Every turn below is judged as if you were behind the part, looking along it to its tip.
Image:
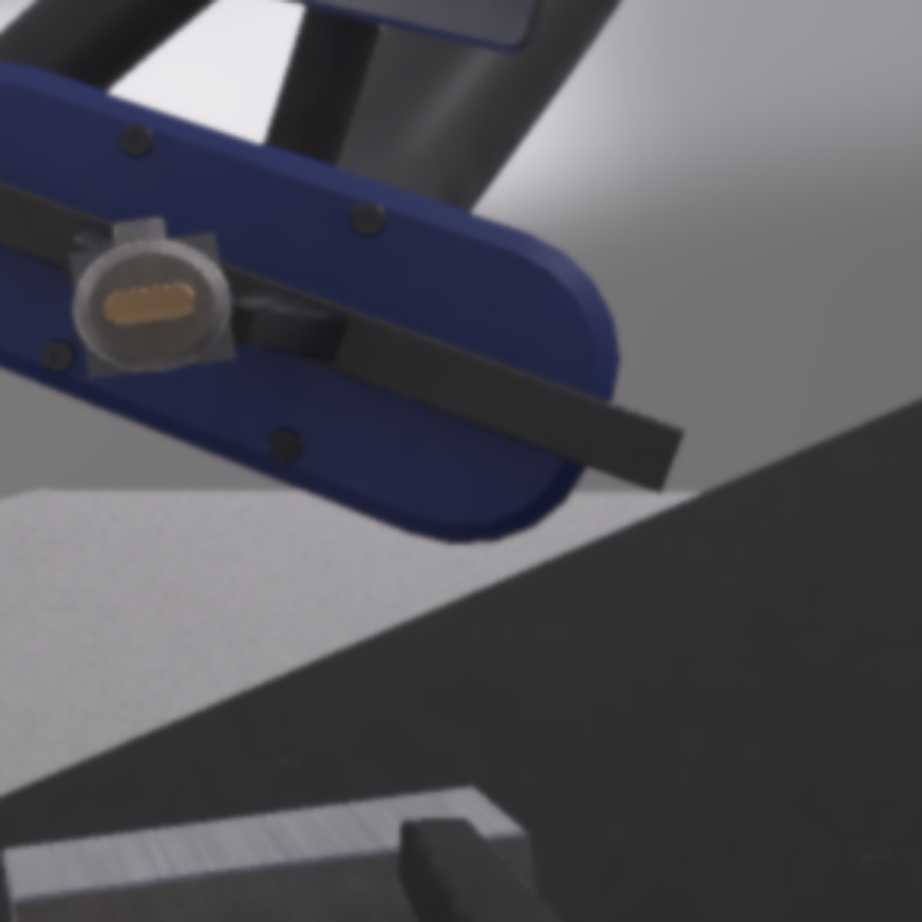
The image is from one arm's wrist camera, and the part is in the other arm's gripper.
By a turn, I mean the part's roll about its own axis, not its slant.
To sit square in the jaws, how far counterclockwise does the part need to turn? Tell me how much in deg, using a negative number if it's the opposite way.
29.3
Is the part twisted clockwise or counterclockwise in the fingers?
Clockwise
